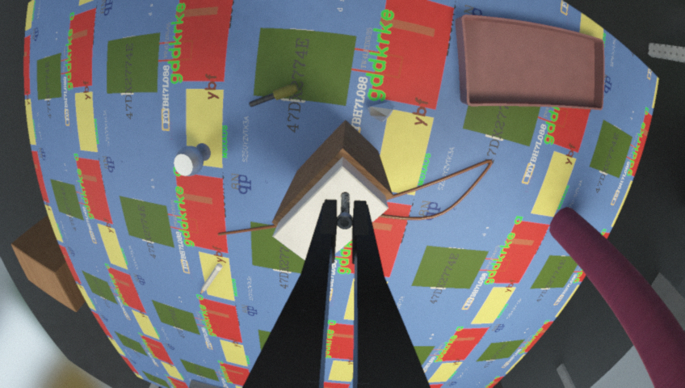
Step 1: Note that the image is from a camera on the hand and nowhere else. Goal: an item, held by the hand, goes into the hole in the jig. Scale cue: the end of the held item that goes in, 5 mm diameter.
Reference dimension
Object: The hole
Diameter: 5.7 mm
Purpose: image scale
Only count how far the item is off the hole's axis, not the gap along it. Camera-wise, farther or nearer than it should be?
Nearer

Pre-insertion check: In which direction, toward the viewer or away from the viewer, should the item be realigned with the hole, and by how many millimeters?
Away from the viewer, 6.9 mm

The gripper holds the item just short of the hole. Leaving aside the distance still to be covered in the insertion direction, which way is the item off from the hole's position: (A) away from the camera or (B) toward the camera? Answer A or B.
B
